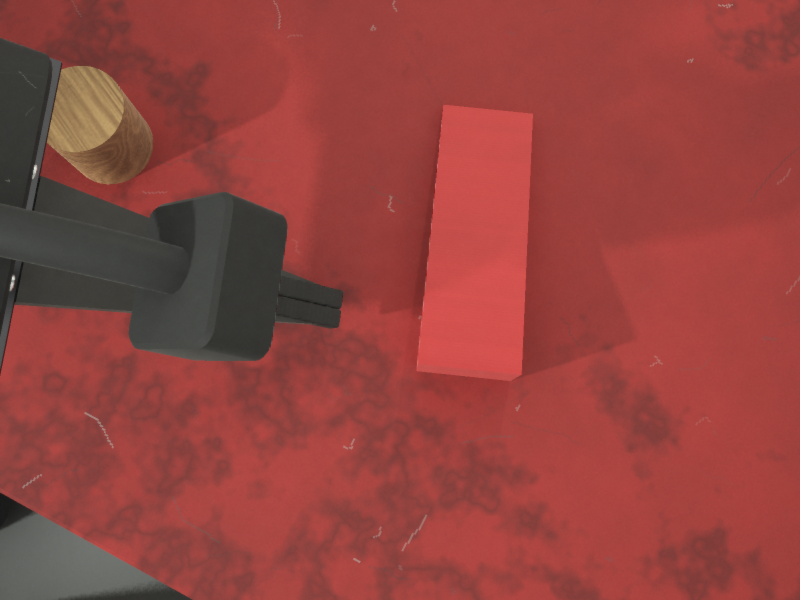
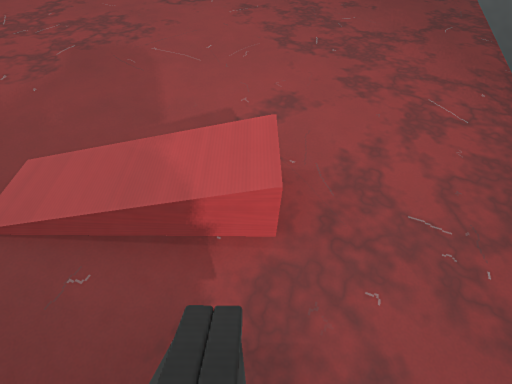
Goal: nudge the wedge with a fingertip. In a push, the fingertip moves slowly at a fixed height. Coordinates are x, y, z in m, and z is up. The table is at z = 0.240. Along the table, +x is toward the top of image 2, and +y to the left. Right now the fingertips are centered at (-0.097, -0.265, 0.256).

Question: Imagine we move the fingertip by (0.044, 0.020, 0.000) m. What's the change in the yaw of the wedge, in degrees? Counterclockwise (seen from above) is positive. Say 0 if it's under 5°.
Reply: 0

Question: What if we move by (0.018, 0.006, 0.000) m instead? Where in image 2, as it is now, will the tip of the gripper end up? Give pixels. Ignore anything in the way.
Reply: (200, 256)

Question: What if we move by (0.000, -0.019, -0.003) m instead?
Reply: (284, 320)

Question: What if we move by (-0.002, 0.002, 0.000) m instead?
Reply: (207, 322)
